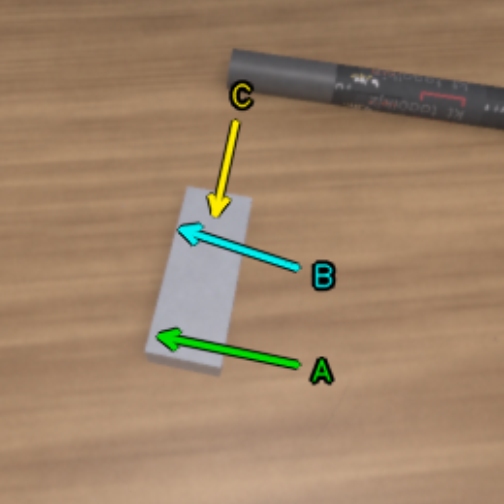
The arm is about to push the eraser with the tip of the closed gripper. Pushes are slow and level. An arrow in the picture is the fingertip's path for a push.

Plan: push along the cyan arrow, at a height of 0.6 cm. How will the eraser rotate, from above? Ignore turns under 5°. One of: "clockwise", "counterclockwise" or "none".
counterclockwise
